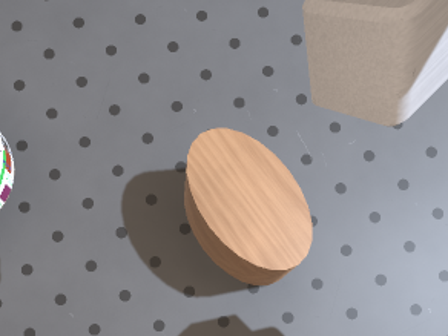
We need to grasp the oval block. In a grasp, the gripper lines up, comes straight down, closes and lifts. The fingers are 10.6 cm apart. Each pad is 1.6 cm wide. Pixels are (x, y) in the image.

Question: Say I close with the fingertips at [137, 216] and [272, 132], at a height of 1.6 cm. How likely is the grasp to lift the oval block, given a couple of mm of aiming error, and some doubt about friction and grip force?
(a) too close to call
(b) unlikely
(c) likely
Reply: a
